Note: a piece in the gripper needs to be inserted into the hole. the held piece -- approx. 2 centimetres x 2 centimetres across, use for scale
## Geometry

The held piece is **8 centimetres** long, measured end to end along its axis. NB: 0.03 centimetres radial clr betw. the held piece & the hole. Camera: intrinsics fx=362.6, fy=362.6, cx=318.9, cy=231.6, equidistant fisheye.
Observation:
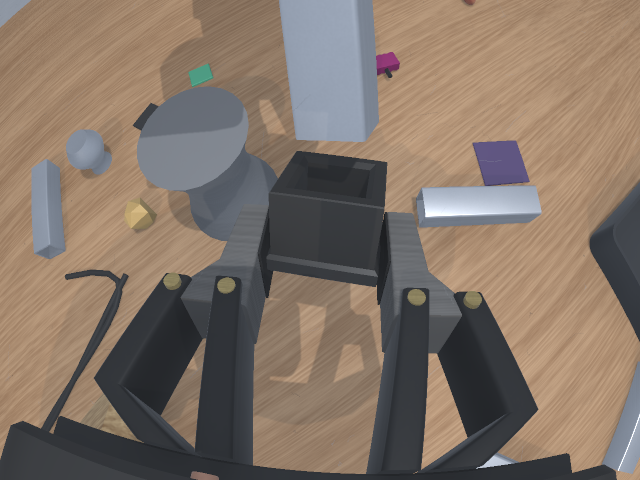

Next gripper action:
Tilt the piece's back end 8° right, pivoting on its leading end. Turn it 9° counterclockwise, as seen from its back end. Move the piece 2.7 mm towards the camera. Then guide it straight in.

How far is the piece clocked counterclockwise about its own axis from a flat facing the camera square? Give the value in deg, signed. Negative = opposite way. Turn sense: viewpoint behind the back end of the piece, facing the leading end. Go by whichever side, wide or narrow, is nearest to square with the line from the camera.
-18
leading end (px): (339, 129)
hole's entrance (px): (334, 174)
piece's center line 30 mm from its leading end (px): (330, 25)
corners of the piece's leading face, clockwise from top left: (294, 140), (318, 119), (379, 120), (365, 142)
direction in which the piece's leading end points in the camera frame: [0.09, 0.83, 0.55]
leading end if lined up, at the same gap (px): (337, 132)
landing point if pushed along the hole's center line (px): (336, 171)
